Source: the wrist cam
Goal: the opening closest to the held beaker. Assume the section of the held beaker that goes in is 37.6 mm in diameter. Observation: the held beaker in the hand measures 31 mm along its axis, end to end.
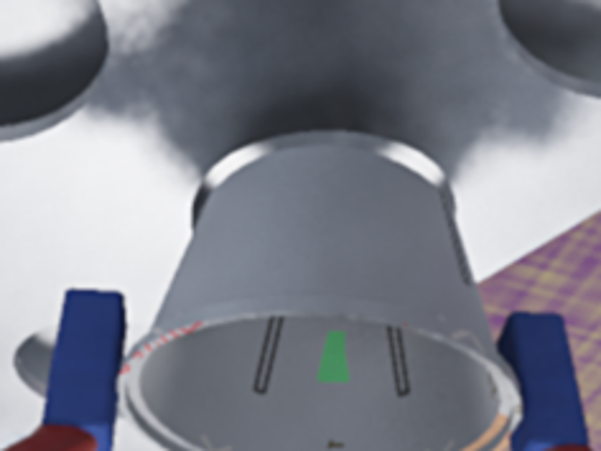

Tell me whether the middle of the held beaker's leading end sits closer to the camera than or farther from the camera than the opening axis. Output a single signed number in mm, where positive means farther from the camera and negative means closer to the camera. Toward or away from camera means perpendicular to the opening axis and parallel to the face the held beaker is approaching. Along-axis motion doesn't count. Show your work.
Leading end at [329, 233], opening at [323, 223]
Gap along the axis ≈ 7.2 mm
Pushed straight in, it lands at [327, 195]
Its miss has a component of 28.1 px closer to the camera
Scale that way ≈ 4.03 px/mm
Offset = 28.1 / 4.03 = 7.0 mm
Answer: -7.0
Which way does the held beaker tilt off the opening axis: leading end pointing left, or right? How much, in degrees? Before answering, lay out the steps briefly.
Leading end at [329, 233]
30 mm back along its center line: [317, 416]
If it were straight, that would be at [336, 417]
The difference has a component of 18.6 px left
At about 7.71 px/mm, that's 18.6 / 7.71 = 2.4 mm
Its tail end leans asin(2.4 / 30) = 5° that way, so its leading end points right
Answer: 5° right
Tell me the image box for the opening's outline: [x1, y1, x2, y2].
[189, 131, 457, 297]
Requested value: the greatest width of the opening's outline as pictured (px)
268
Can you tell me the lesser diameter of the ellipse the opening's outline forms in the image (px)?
165
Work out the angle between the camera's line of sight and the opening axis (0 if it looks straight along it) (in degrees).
52
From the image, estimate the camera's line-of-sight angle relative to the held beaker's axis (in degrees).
52
